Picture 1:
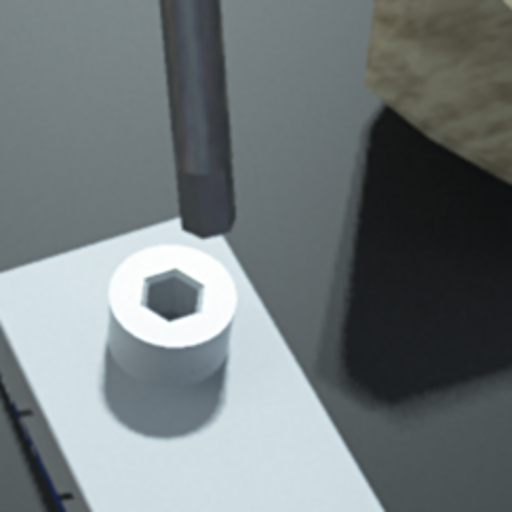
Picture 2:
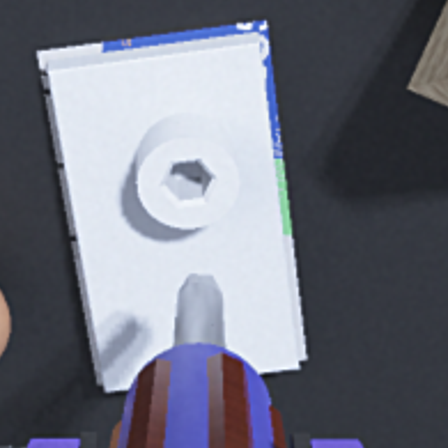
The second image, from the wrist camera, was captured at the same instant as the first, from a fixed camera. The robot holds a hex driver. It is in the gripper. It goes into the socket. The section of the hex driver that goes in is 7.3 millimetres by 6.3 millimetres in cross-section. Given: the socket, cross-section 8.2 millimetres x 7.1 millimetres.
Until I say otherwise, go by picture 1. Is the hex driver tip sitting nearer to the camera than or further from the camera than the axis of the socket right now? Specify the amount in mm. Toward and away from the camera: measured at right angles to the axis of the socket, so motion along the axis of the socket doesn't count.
Nearer, 6.6 mm

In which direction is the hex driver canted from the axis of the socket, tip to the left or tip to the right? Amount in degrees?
Right, 10°

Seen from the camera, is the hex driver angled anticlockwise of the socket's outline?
No

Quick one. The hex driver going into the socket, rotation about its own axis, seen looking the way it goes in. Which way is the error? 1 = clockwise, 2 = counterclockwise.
1

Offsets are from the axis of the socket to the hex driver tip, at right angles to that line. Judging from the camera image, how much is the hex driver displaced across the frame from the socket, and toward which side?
3.8 mm toward the right

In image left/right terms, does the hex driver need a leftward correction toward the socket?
Yes

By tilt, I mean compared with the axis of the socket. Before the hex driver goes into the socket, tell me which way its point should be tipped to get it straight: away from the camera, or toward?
Away

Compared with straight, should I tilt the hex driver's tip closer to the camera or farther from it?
Farther from the camera.
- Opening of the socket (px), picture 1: x=172, y=295
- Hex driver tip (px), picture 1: x=209, y=226
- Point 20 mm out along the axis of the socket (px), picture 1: x=182, y=201
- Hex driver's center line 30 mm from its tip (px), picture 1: x=191, y=14
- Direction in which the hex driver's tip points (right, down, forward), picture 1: [0.14, 0.82, 0.56]
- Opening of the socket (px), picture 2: x=188, y=183
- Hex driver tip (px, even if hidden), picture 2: x=200, y=293
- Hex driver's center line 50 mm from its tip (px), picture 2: x=198, y=369
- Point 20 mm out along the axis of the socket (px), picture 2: x=193, y=241
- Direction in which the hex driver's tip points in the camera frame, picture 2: [0.05, -0.09, 0.99]
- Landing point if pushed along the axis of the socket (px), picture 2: x=194, y=222
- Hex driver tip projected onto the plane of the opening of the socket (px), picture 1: x=195, y=336
